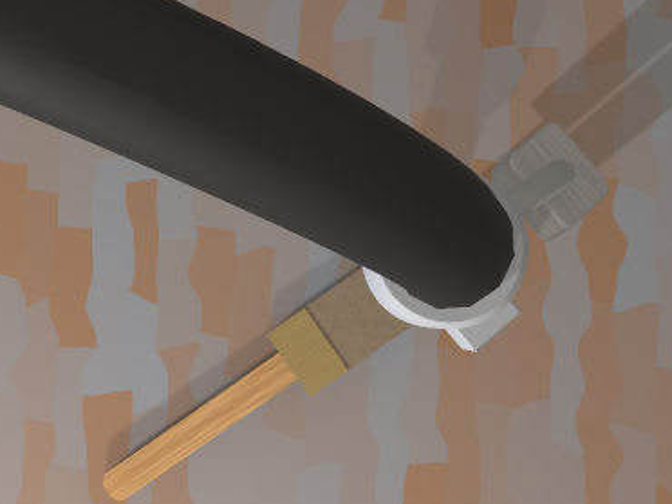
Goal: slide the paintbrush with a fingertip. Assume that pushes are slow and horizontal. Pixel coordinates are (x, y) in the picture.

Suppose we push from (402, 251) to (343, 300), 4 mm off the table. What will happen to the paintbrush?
It slides along with almost no turn.
